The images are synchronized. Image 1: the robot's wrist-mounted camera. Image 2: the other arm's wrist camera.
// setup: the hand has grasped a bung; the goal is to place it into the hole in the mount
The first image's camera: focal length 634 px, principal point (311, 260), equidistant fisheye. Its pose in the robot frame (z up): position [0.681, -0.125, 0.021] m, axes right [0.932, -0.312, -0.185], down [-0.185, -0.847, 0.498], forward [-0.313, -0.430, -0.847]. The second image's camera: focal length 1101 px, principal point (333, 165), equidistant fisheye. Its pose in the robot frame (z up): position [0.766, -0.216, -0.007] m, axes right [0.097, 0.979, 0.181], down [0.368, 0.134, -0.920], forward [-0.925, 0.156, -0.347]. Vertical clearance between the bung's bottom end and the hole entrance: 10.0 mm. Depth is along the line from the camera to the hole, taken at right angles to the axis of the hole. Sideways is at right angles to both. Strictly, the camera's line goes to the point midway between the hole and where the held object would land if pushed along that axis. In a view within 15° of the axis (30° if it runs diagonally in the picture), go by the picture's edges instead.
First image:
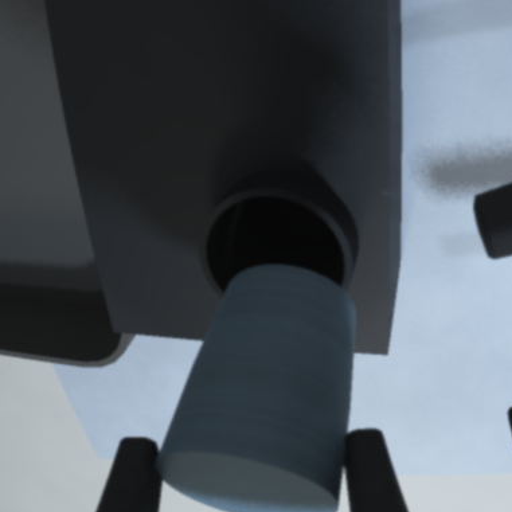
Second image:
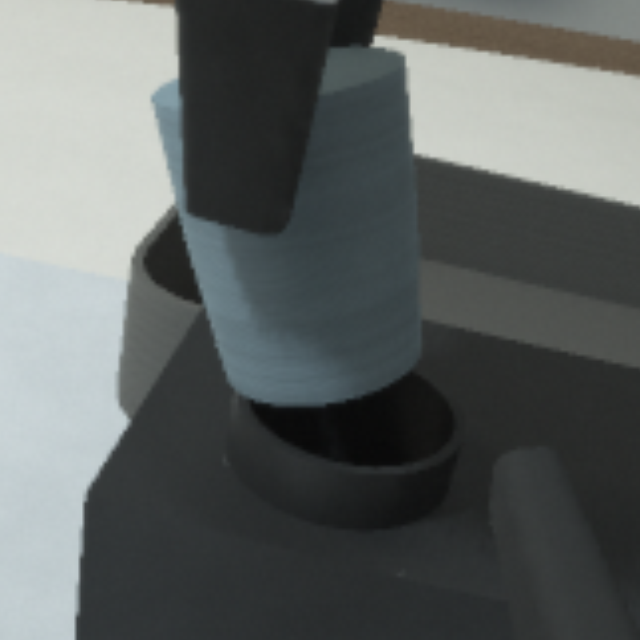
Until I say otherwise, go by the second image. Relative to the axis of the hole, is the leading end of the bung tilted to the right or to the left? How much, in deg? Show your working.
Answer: Leading end at (323, 357)
20 mm back along its center line: (302, 226)
If it were straight, that would be at (350, 231)
The difference has a component of 48.2 px to the left
At about 7.43 px/mm, that's 48.2 / 7.43 = 6.5 mm
Its tail end leans asin(6.5 / 20) = 19° that way, so its leading end points to the right
=> 19 degrees right
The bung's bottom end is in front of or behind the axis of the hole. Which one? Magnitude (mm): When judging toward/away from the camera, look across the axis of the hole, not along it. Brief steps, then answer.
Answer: The second image: leading end at (323, 357), hole at (351, 403)
The first image: leading end at (290, 307), hole at (273, 261)
Let g be the gap along the axis, d the offset away from the second image's camera, and s the offset to the right in the second image
s ≈ -5.5 mm
In the second image it looks 5.5 mm out along the axis: 0.85 g + 0.53 d + 0.01 s = 5.5
In the first image it looks 7.3 mm across the axis (right is positive): -0.87 d - 0.49 s = 7.3
Solving: g = 9.8 mm, d = -5.3 mm
=> 5.3 mm in front
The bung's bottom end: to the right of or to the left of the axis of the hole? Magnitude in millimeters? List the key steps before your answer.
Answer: Leading end at (323, 357), hole at (351, 403)
Gap along the axis ≈ 10.0 mm
Pushed straight in, it lands at (311, 414)
Its miss has a component of 36.9 px to the left
Scale that way ≈ 6.77 px/mm
Offset = 36.9 / 6.77 = 5.5 mm
=> 5.5 mm left
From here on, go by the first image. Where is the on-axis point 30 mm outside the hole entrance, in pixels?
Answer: (235, 343)
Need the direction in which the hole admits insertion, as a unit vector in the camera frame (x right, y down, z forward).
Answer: [0.19, -0.50, 0.85]
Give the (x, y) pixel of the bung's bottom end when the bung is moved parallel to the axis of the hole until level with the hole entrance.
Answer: (300, 282)
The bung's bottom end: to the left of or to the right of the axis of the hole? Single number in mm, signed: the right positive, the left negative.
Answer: 7.2
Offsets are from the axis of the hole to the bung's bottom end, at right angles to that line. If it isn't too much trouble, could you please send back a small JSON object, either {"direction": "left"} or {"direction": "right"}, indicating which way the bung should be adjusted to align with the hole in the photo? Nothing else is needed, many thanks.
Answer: {"direction": "left"}
